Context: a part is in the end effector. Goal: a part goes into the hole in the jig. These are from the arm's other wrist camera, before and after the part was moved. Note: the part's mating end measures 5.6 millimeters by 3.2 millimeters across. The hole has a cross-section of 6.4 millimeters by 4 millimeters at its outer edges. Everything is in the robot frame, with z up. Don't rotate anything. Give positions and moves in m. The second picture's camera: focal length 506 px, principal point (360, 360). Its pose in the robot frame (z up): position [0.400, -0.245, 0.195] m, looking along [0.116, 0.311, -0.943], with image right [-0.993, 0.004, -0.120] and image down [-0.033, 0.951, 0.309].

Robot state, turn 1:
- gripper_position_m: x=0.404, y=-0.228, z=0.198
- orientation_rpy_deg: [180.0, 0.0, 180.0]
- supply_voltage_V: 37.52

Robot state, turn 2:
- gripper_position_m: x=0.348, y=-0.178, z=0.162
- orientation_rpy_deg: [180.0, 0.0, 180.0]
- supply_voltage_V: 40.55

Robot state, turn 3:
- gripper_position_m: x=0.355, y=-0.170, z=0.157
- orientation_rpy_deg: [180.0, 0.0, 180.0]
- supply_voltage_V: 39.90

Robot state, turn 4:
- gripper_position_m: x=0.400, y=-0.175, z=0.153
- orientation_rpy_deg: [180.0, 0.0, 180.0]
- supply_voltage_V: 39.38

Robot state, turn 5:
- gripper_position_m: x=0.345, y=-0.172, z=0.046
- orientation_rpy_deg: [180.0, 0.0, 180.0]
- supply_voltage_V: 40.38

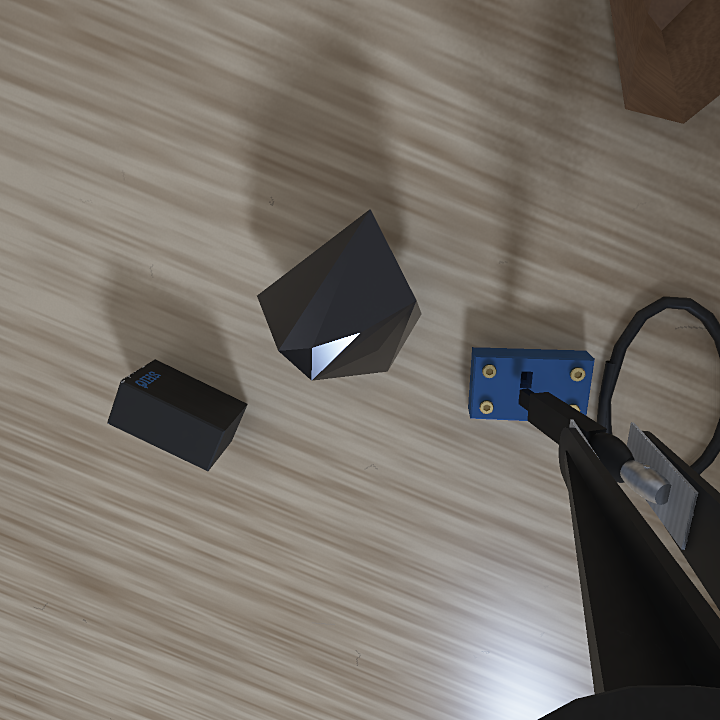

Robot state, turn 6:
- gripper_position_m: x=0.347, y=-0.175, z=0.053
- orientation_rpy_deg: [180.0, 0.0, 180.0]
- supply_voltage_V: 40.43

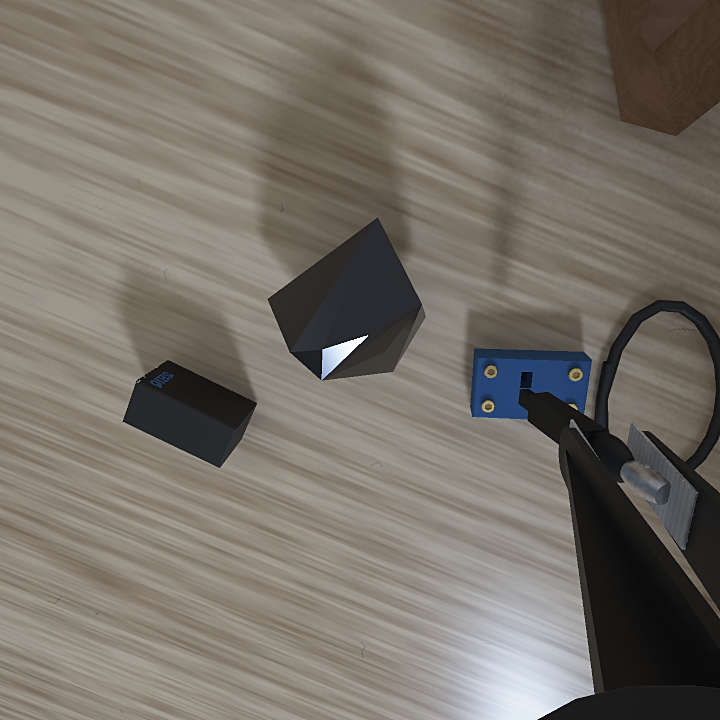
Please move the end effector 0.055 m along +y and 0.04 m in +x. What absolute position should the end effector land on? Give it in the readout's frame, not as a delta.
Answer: x=0.387, y=-0.120, z=0.053
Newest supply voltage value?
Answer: 40.43 V
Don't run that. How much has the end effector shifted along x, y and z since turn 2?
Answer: x=-0.001, y=0.003, z=-0.109
